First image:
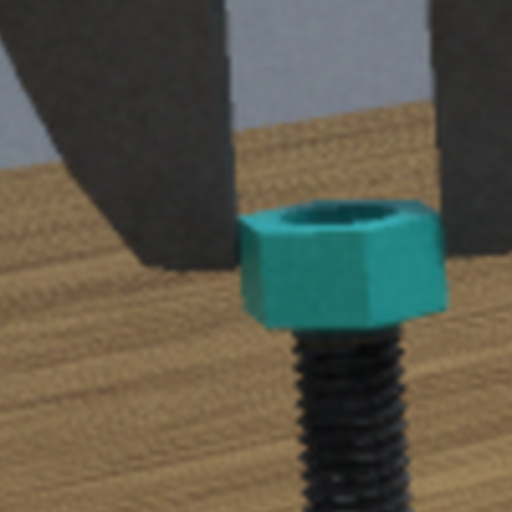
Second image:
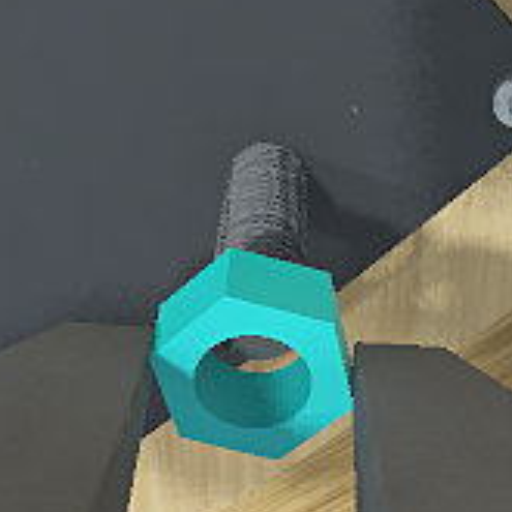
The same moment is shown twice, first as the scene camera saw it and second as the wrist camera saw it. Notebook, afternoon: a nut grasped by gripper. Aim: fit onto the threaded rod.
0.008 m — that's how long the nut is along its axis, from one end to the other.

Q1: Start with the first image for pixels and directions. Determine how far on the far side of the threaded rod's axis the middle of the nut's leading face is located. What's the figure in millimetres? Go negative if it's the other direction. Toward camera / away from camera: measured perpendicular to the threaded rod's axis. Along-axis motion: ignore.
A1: 0.1
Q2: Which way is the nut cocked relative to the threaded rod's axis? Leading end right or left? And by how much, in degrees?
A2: 0°
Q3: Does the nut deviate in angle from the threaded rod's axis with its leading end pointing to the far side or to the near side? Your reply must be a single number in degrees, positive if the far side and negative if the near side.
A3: 0
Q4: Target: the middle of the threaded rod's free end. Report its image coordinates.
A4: [346, 326]
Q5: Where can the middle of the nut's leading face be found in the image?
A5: [345, 312]
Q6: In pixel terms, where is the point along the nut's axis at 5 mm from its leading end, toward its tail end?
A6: [341, 255]
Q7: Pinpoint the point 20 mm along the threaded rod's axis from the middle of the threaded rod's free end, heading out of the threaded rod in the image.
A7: [331, 95]
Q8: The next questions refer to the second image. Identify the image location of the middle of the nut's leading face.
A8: [256, 328]
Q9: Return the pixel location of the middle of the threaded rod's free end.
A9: [256, 321]
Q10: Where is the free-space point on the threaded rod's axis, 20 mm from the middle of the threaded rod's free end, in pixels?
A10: [246, 462]
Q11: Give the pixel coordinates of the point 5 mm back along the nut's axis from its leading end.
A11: [254, 360]
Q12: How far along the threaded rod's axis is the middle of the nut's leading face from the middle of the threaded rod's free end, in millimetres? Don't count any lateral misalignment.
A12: 1.2 mm
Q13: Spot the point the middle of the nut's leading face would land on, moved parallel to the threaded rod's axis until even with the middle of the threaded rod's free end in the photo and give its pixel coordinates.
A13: [256, 322]
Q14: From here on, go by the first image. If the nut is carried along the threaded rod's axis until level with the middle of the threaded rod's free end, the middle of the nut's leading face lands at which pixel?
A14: [345, 325]
